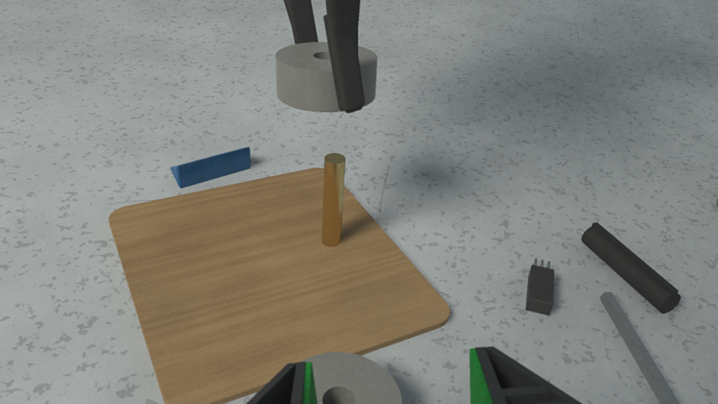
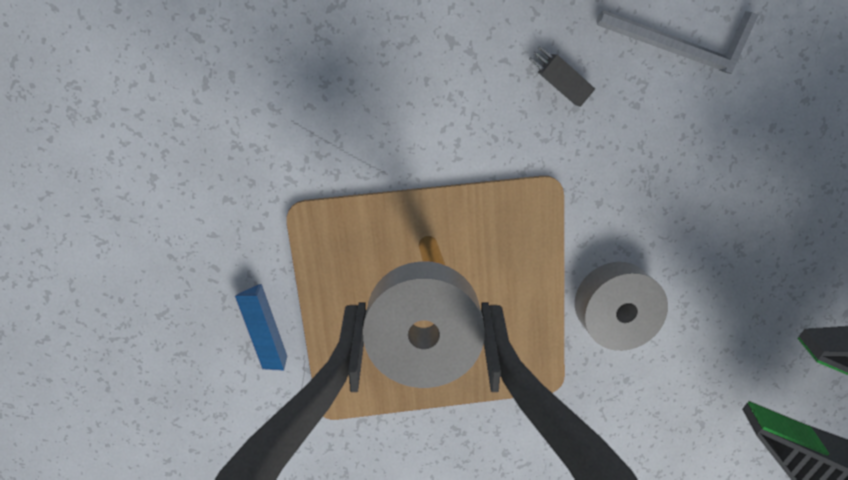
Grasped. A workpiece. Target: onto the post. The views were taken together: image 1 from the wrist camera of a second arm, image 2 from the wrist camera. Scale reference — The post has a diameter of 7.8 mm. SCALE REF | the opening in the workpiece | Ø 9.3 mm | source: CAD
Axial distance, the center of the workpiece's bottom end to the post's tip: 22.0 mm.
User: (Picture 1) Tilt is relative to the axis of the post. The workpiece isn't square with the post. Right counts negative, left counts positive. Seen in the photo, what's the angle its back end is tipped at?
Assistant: 2°
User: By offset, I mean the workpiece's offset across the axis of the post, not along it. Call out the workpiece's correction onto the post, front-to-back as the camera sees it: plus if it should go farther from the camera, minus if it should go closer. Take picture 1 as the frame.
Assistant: -6.6 mm
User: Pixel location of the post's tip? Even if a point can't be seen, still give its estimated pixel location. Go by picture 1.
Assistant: (335, 158)
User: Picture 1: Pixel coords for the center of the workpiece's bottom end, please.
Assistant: (326, 94)
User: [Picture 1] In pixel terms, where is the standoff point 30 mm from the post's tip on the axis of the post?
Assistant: (338, 81)
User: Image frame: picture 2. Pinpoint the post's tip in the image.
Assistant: (439, 281)
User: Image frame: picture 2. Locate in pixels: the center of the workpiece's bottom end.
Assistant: (423, 313)
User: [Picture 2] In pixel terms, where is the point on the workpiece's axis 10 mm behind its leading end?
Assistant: (423, 328)
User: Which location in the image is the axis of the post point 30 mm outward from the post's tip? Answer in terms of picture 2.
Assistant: (451, 320)
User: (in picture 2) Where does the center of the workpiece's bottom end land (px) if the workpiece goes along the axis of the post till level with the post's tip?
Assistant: (417, 286)
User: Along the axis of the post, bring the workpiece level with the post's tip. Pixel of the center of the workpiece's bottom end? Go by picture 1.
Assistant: (324, 148)
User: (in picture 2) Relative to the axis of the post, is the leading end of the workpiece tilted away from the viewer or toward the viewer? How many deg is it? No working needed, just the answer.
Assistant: Away, 1 deg
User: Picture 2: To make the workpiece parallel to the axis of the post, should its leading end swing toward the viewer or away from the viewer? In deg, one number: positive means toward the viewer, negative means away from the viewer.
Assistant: 1
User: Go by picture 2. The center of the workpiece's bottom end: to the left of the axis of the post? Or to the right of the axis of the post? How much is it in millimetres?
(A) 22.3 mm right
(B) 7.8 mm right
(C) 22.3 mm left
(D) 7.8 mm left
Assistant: D
